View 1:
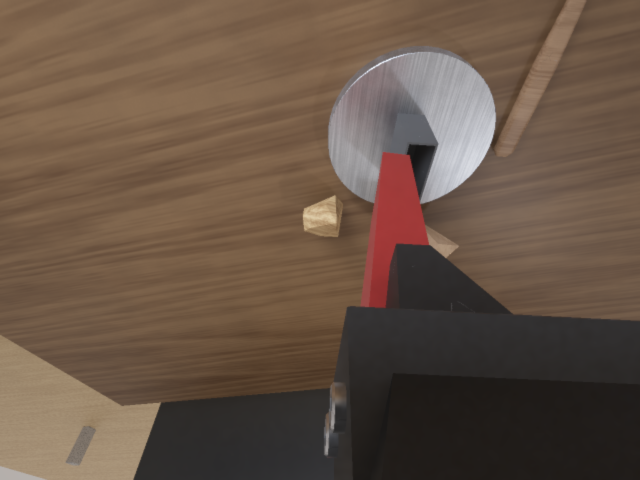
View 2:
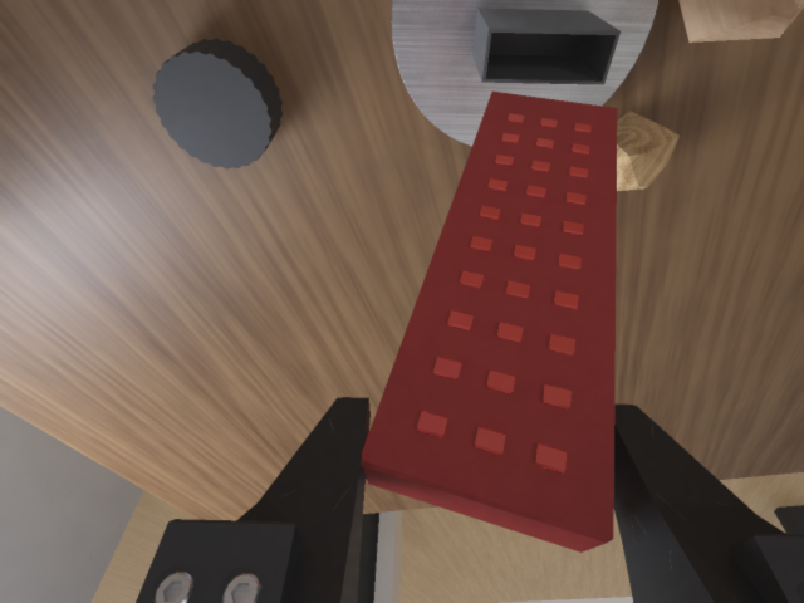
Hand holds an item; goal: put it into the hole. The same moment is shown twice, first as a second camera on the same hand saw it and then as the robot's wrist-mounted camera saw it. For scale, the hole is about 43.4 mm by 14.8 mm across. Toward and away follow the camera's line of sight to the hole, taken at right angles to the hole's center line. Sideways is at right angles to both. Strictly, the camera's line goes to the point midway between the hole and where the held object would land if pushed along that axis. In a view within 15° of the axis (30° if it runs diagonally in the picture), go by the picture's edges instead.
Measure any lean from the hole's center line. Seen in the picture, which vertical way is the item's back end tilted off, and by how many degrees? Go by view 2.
Down, 10°
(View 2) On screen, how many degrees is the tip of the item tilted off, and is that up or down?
10°, up
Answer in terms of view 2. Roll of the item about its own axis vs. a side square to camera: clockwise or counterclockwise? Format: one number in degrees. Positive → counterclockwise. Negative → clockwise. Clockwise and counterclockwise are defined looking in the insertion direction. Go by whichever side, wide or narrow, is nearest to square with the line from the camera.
-4
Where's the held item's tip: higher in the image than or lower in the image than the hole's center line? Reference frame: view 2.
Lower
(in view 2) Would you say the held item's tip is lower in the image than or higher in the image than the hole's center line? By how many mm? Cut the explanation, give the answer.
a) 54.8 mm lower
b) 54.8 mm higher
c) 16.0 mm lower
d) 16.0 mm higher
c
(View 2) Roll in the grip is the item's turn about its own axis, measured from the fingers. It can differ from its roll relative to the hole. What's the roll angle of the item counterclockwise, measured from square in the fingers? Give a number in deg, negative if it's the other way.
+1
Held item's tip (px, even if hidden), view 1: [389, 190]
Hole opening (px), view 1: [413, 178]
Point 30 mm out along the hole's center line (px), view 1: [422, 209]
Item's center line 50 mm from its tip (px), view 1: [388, 227]
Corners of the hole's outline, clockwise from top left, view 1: [409, 144], [435, 145], [416, 207], [393, 206]
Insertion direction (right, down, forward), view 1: [0.02, -0.69, 0.73]
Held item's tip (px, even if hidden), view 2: [548, 117]
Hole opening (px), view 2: [548, 57]
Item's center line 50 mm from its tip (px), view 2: [531, 205]
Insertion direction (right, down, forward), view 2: [0.02, -0.69, 0.73]
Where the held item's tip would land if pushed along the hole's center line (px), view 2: [540, 104]
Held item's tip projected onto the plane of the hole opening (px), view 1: [386, 177]
